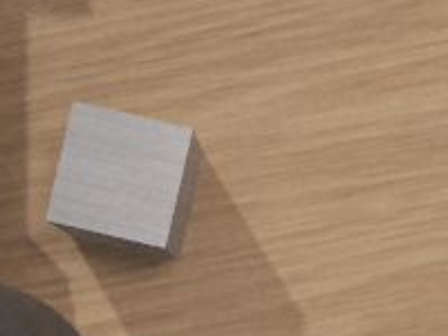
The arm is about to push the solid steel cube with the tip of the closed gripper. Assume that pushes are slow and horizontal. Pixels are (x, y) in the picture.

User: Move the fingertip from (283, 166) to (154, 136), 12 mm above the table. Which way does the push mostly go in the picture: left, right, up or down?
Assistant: left

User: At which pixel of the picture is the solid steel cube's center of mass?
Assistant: (128, 185)

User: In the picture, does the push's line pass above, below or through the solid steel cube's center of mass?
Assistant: Above it

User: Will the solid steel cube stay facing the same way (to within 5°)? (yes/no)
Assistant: no
